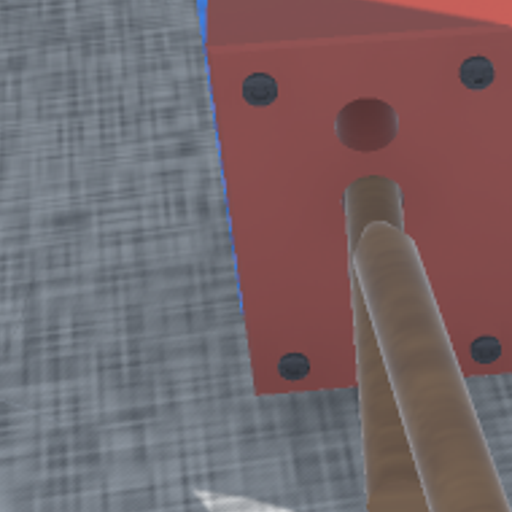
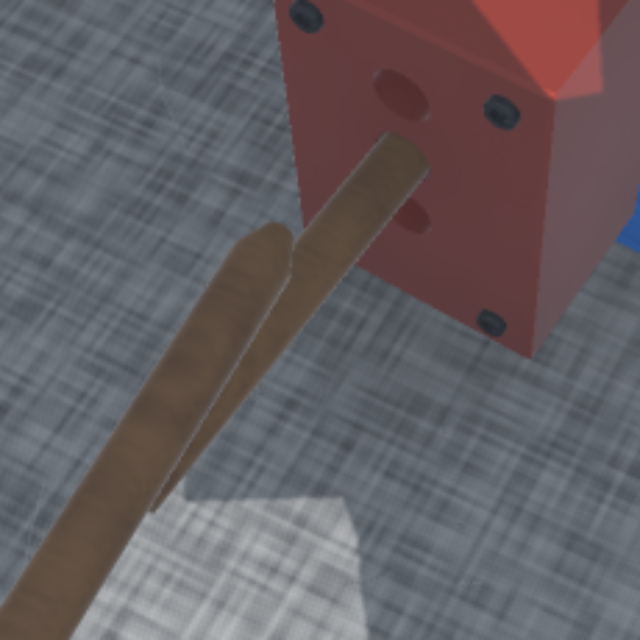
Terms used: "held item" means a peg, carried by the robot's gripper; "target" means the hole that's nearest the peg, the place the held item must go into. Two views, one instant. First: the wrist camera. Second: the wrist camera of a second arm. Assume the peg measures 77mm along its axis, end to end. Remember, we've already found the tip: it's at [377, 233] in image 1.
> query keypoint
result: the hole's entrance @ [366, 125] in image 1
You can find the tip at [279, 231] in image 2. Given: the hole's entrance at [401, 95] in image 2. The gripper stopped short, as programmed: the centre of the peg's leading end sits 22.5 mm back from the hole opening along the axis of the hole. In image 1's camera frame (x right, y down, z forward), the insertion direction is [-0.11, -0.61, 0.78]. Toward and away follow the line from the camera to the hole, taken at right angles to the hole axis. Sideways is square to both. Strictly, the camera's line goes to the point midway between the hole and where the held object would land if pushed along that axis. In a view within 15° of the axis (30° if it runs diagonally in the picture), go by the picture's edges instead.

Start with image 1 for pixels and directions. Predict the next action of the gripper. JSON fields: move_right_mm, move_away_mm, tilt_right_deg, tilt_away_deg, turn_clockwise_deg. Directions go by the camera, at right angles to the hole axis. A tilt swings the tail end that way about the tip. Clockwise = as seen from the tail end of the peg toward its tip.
{"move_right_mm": 0.0, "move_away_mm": 1.3, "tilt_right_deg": -8, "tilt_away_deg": 0, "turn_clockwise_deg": 0}
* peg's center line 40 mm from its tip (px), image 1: [466, 498]
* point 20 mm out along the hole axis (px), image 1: [376, 228]
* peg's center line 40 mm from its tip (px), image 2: [71, 564]
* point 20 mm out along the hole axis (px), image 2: [294, 222]
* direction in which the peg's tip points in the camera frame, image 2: [0.43, -0.76, 0.48]
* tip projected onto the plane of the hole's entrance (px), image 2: [400, 88]
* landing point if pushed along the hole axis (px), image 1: [366, 115]
